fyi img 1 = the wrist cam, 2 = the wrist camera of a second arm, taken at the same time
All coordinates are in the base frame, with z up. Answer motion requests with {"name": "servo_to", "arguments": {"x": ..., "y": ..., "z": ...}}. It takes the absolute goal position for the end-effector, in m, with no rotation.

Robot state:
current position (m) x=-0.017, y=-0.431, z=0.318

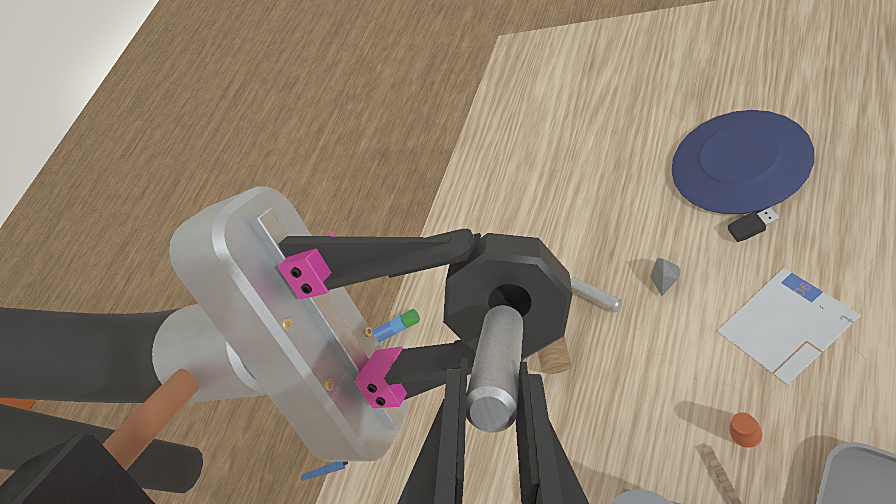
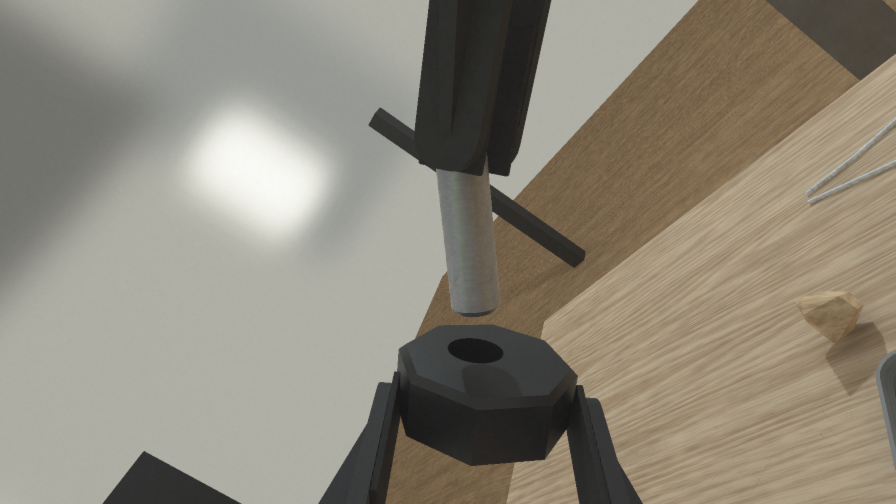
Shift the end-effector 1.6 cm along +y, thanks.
{"name": "servo_to", "arguments": {"x": -0.017, "y": -0.415, "z": 0.318}}
